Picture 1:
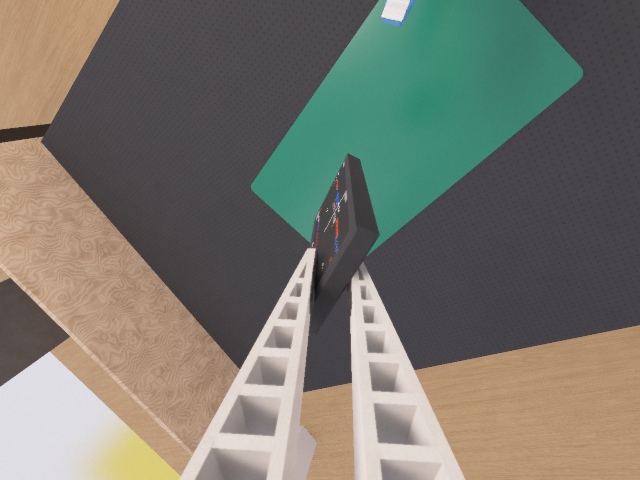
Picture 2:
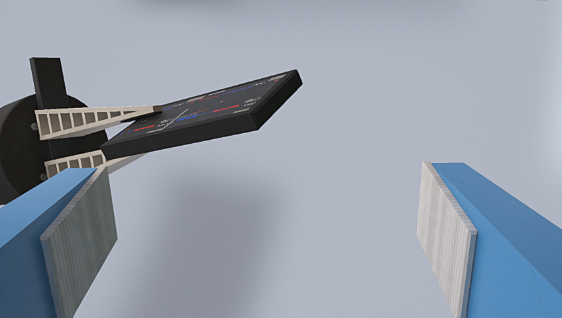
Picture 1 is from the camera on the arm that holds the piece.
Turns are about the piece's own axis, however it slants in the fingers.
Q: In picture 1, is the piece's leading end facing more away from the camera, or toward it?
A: away
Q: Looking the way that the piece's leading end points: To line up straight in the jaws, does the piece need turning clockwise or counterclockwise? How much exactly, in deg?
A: 24.3 degrees counterclockwise
